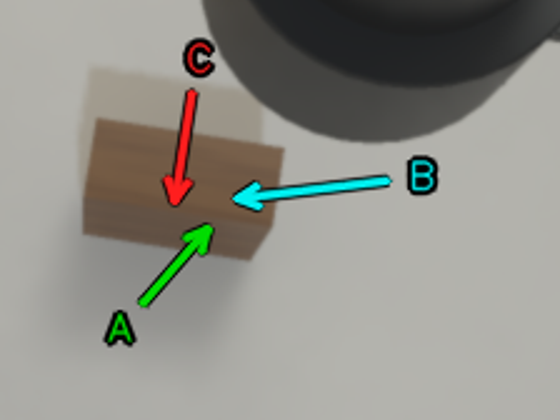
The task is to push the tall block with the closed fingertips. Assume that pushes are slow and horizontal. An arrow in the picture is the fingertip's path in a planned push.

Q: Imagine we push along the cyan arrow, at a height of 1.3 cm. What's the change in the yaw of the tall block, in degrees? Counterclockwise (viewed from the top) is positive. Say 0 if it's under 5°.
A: 0
